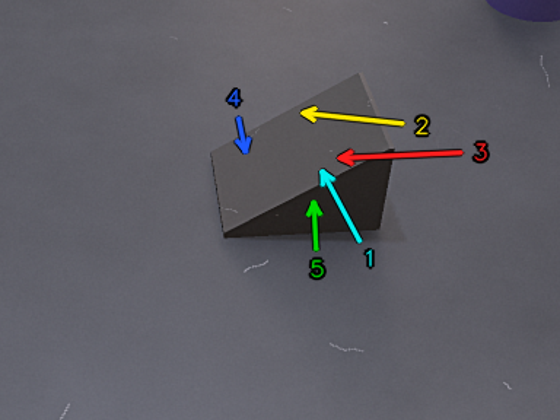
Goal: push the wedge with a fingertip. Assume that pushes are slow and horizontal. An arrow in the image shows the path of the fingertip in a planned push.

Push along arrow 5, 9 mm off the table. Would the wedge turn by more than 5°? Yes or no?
No
